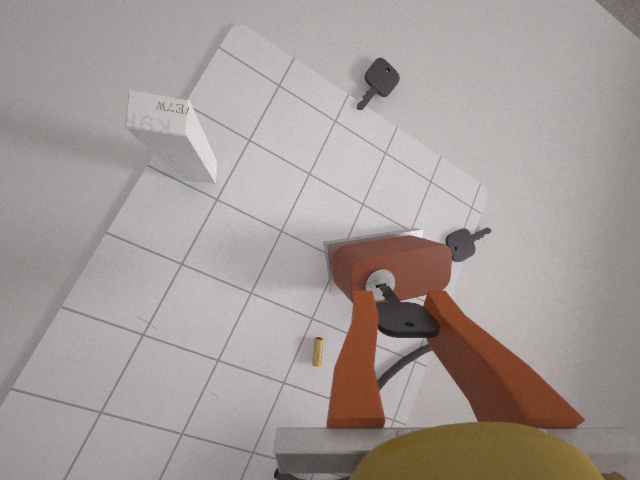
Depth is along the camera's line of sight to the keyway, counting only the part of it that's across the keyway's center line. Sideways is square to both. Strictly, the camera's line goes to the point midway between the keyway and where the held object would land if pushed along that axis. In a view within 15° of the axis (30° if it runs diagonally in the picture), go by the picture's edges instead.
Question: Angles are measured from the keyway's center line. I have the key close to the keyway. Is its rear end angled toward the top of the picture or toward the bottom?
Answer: Bottom
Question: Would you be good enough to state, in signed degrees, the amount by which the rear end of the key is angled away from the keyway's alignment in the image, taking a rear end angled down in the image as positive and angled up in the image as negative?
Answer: +10°
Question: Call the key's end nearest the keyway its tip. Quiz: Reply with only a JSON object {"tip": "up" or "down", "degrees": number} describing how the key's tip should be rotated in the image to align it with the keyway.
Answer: {"tip": "down", "degrees": 10}
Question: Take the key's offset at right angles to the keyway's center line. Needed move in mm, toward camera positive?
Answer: -1.4 mm
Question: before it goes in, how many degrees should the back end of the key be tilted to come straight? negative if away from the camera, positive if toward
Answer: -13°
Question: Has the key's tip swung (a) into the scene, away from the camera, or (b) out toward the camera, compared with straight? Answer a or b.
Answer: a
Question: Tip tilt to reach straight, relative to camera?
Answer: 13° toward the camera.
